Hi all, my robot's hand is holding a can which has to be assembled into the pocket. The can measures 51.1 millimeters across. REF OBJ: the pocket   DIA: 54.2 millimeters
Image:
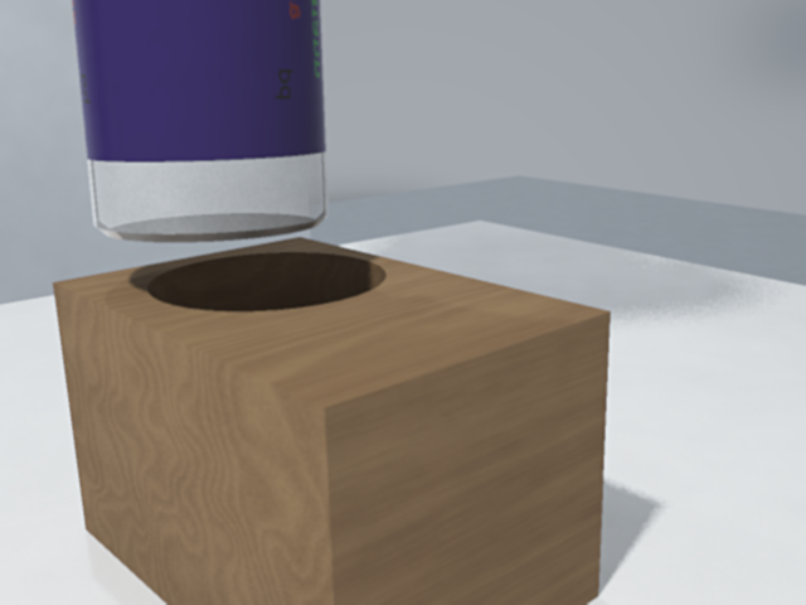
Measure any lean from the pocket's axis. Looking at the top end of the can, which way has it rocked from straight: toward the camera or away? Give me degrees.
Away from the camera, 3.2°
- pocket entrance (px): [268, 278]
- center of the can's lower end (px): [214, 226]
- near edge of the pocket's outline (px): [274, 310]
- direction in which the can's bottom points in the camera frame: [0.02, 0.98, 0.22]
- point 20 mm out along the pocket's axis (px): [263, 191]
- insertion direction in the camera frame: [0.02, 0.96, 0.27]
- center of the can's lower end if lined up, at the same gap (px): [265, 223]
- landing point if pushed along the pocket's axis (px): [219, 281]
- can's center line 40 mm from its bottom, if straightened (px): [199, 40]
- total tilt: 3.2°
